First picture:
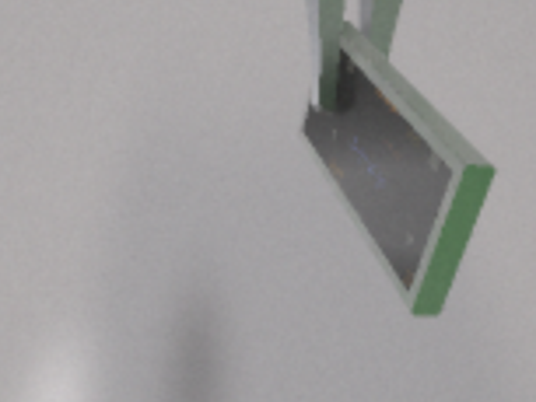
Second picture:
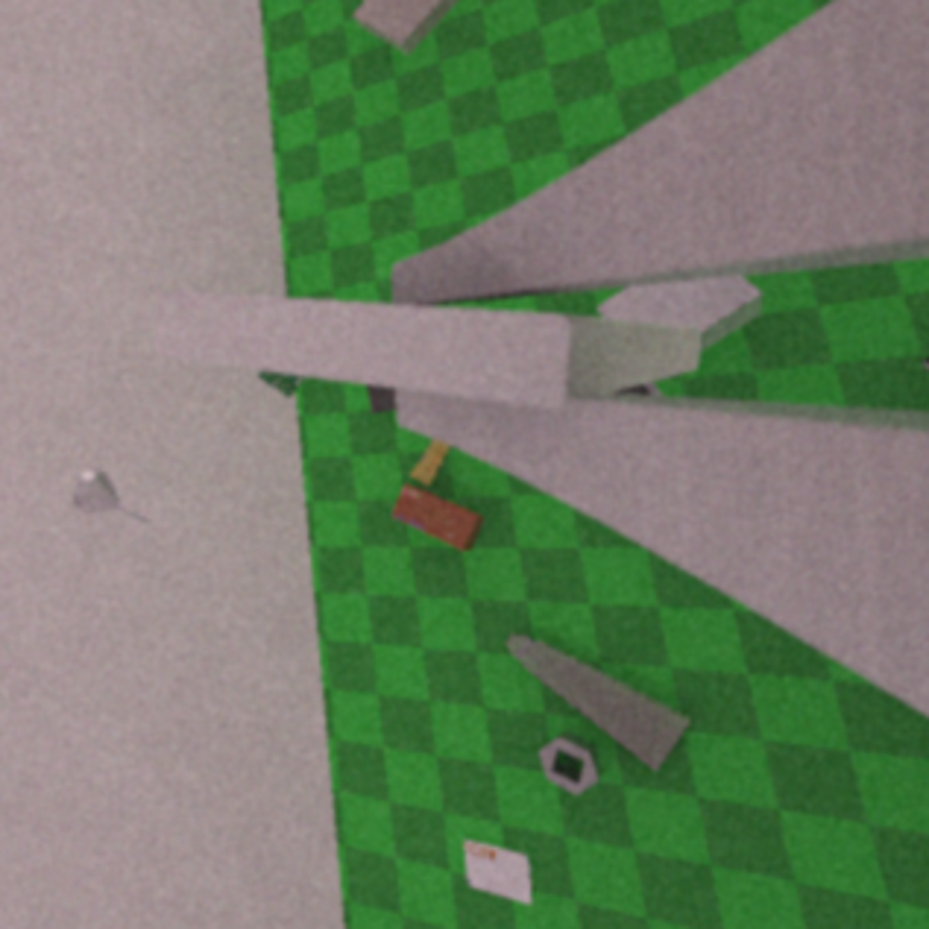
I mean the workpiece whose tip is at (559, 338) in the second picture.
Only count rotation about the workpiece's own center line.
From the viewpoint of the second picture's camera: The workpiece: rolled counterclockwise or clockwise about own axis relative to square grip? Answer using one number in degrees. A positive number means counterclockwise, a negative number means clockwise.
-7

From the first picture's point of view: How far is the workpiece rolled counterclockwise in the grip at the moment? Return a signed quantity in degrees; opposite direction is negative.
+7

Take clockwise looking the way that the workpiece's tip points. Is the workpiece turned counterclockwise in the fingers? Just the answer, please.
no

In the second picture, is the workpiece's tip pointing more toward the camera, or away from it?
away
